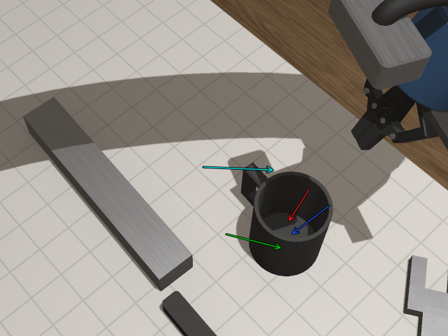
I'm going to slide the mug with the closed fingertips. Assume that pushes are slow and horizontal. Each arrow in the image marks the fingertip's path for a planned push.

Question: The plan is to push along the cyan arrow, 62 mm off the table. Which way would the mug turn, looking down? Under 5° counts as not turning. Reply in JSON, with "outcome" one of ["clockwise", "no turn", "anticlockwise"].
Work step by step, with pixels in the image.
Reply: The push goes from (203, 167) to (272, 169).
In the image, it goes mostly right.
The center of mass is at (283, 223). Projected to the push's height, it's at (286, 210).
The push's line passes above the center of mass.
Pushing right, above the center of mass, turns it clockwise.
Answer: {"outcome": "clockwise"}
